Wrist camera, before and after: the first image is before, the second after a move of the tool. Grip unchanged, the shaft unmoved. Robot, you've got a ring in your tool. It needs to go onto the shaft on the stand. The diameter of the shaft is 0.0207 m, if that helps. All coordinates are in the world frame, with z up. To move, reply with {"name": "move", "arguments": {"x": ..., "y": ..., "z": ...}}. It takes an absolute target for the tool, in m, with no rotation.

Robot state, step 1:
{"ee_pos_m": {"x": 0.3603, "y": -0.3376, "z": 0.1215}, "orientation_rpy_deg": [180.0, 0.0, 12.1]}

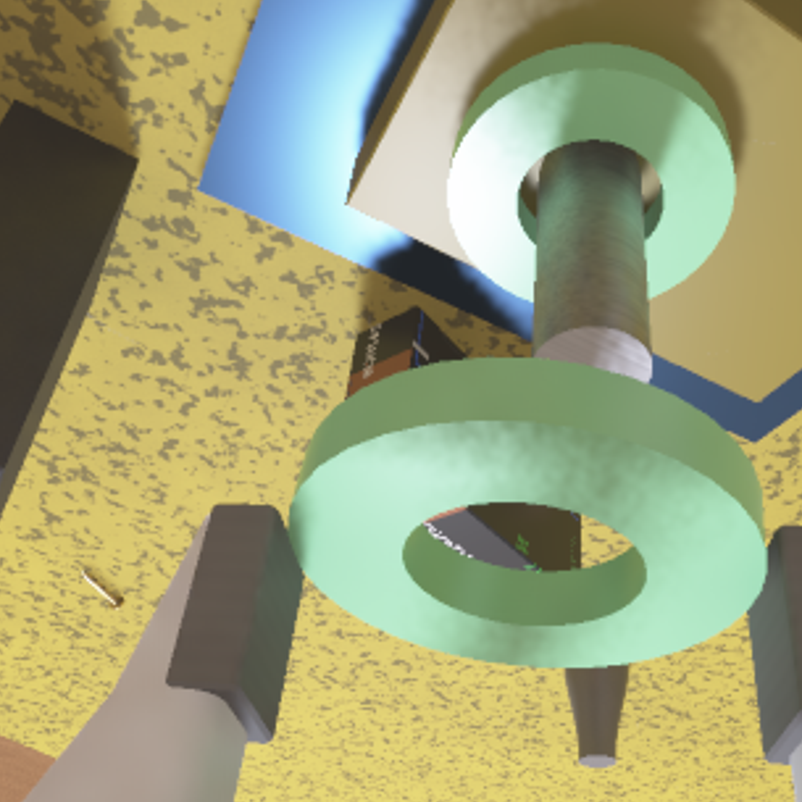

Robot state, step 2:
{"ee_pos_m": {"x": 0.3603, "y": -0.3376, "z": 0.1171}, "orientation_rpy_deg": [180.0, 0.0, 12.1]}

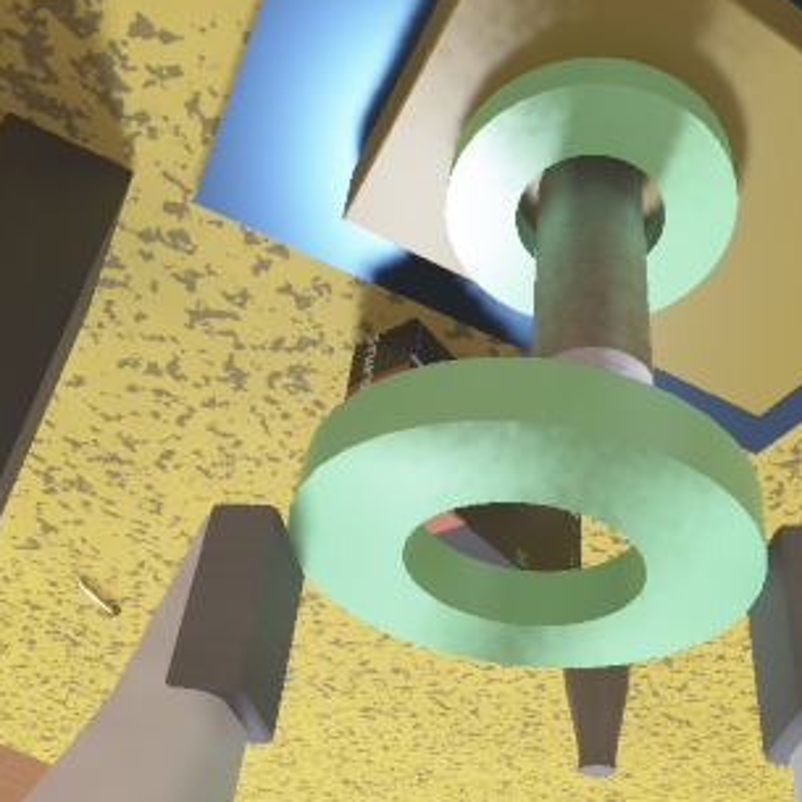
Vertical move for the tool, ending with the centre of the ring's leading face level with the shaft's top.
{"name": "move", "arguments": {"x": 0.3603, "y": -0.3376, "z": 0.0782}}

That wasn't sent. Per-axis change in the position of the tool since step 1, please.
{"x": 0.0000, "y": 0.0000, "z": -0.0044}

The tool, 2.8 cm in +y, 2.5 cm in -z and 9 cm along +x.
{"name": "move", "arguments": {"x": 0.4503, "y": -0.3096, "z": 0.0921}}
